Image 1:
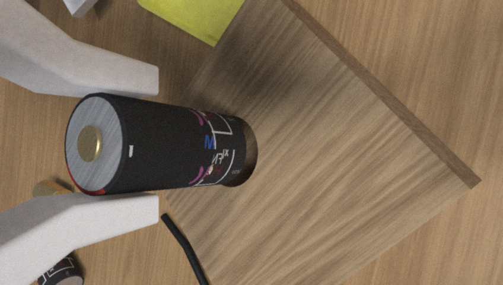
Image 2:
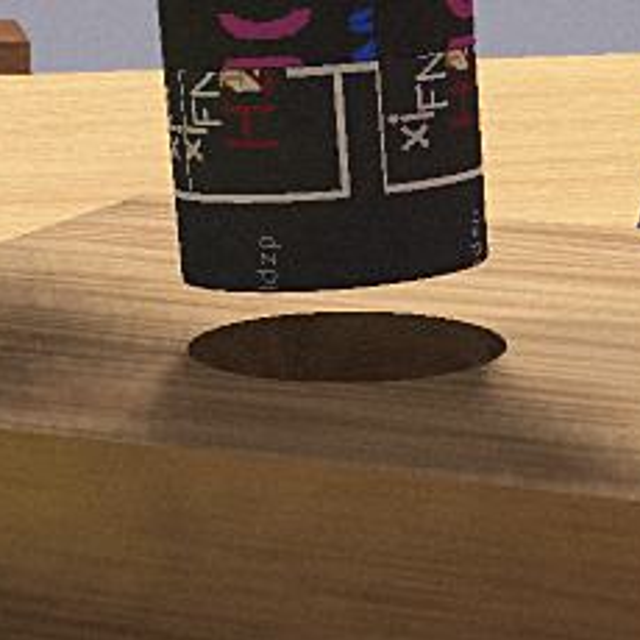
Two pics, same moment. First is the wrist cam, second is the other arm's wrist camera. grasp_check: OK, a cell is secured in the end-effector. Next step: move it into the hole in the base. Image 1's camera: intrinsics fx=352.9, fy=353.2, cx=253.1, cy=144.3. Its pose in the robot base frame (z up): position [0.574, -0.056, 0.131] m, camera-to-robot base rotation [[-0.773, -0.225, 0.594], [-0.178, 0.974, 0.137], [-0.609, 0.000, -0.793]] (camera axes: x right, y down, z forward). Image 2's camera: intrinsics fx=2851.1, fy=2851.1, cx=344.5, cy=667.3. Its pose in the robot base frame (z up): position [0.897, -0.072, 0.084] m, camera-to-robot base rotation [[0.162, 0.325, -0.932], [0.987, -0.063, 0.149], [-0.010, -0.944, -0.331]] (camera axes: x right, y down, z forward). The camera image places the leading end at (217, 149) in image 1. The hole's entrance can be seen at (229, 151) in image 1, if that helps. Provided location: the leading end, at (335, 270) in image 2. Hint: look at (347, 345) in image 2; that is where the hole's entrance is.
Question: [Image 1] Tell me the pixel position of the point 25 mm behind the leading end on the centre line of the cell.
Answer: (167, 146)
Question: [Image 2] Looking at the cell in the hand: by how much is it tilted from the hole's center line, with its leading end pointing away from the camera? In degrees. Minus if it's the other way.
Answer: -4
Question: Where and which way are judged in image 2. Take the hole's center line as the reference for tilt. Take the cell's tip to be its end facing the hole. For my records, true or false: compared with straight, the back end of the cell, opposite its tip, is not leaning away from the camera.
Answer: False
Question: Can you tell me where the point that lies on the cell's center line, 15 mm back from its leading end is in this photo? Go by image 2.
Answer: (321, 90)
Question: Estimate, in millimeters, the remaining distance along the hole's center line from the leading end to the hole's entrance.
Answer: 7 mm
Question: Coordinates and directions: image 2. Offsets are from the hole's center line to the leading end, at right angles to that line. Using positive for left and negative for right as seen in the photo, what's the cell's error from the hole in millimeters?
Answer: +1 mm
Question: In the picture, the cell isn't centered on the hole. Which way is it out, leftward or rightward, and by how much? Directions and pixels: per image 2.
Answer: Leftward, 1 mm
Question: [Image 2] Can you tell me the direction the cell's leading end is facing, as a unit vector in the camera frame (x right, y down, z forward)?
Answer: [0.07, 0.96, 0.27]
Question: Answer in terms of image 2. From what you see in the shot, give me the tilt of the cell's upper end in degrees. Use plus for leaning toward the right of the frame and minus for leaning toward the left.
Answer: -4°
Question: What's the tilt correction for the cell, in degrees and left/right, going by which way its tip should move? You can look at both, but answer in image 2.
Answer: 4° left
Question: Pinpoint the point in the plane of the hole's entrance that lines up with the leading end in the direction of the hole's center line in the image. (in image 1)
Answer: (229, 148)
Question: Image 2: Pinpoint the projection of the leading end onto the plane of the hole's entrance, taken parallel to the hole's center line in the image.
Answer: (336, 345)
